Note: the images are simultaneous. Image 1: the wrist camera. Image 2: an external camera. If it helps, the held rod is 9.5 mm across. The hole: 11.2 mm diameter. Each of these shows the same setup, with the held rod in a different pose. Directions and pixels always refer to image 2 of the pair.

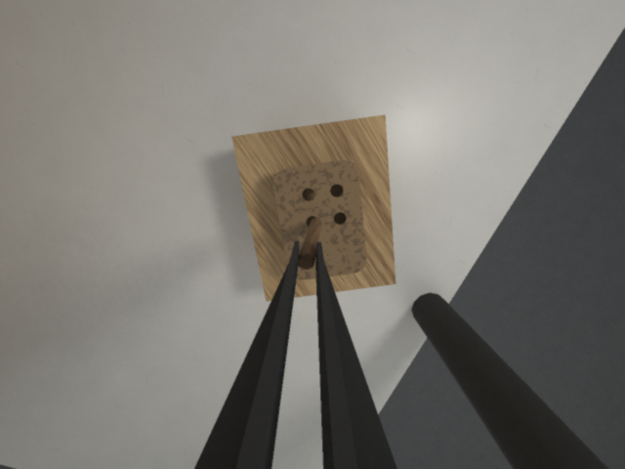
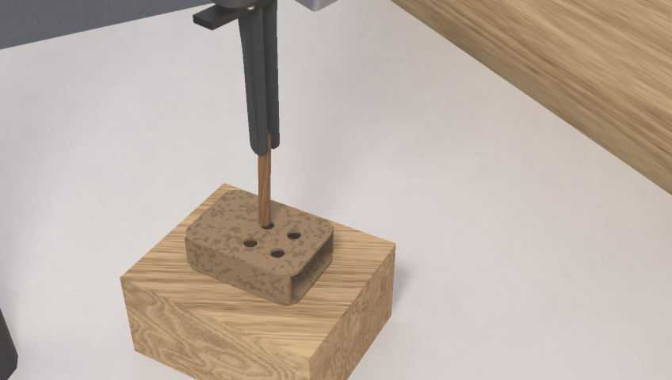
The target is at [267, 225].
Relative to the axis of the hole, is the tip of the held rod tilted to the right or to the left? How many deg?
3° left

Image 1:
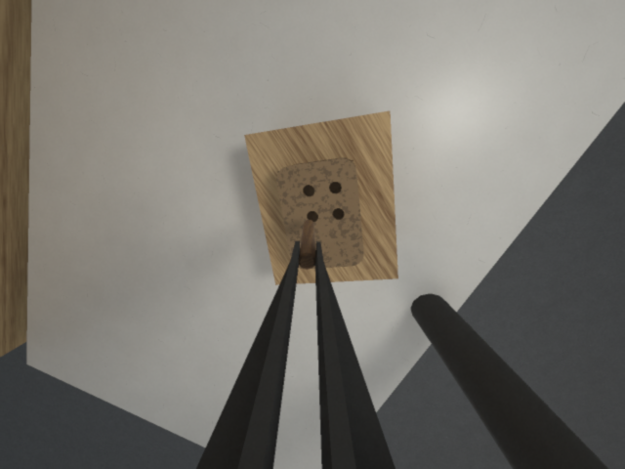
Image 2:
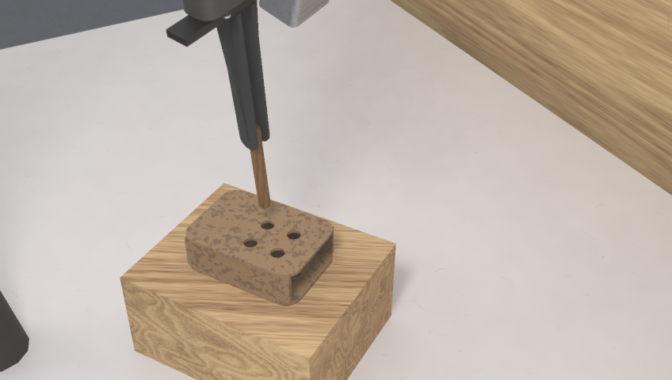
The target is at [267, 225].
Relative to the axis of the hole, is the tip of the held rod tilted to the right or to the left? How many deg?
4° right

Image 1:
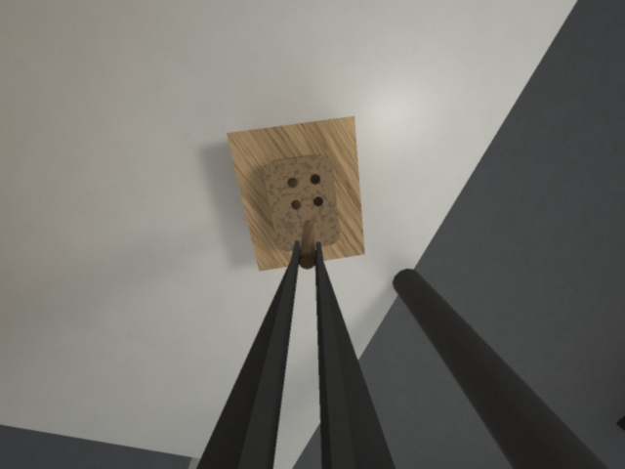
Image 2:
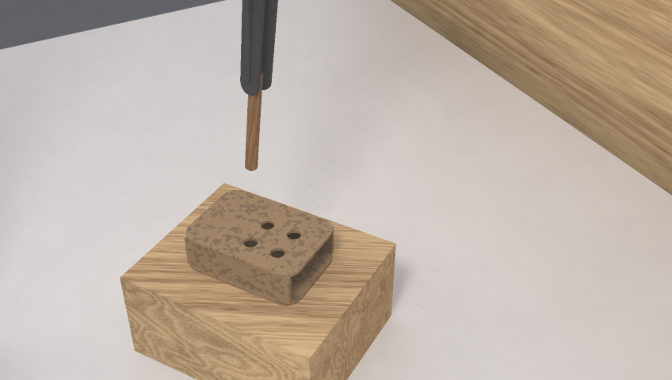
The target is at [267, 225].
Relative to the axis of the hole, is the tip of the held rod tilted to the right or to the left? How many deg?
5° left

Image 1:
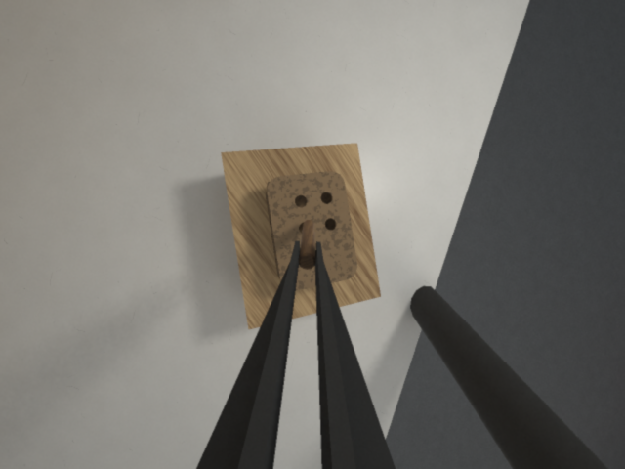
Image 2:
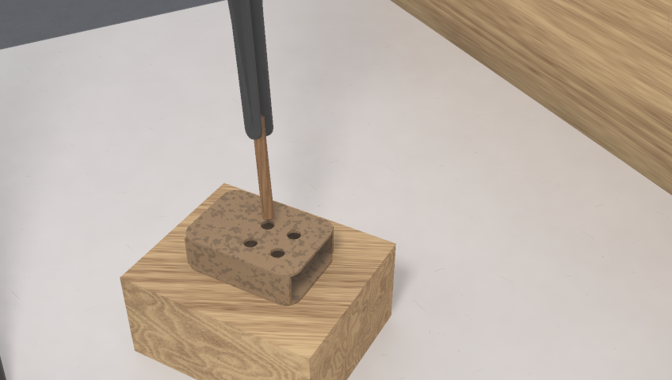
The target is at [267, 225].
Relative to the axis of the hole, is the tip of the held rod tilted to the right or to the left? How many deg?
3° right

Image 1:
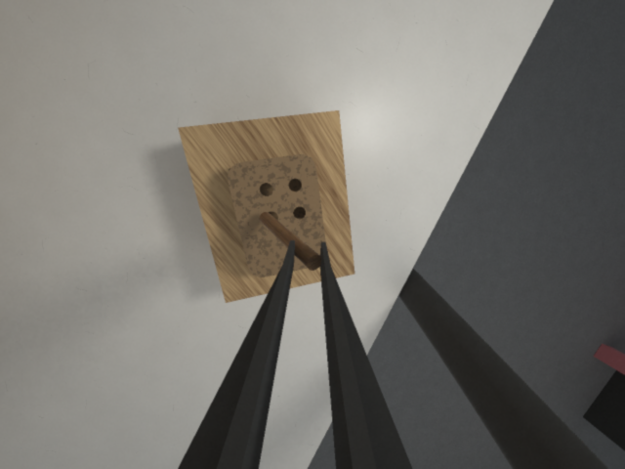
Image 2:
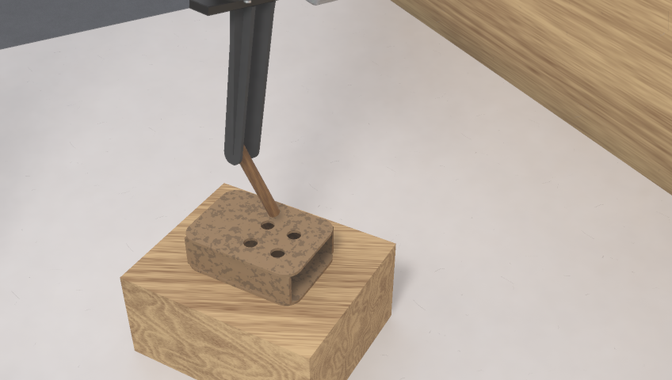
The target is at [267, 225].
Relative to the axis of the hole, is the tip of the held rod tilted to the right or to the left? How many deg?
18° right

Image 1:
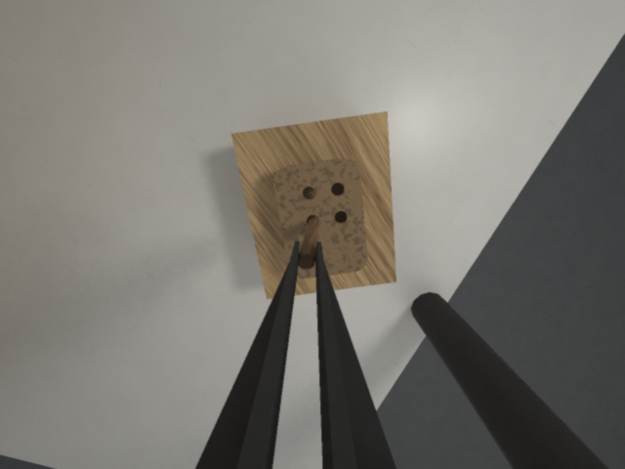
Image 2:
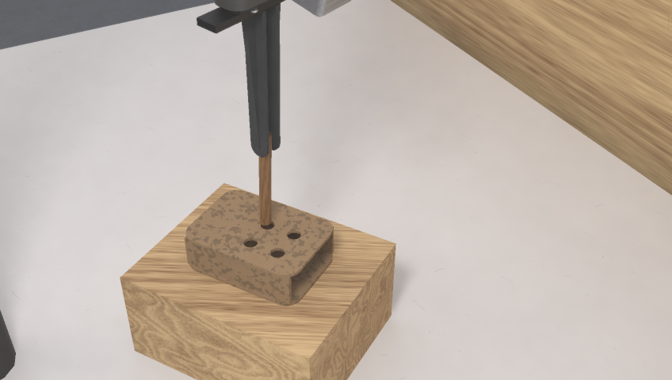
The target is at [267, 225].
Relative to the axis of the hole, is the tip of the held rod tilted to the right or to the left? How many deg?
2° left
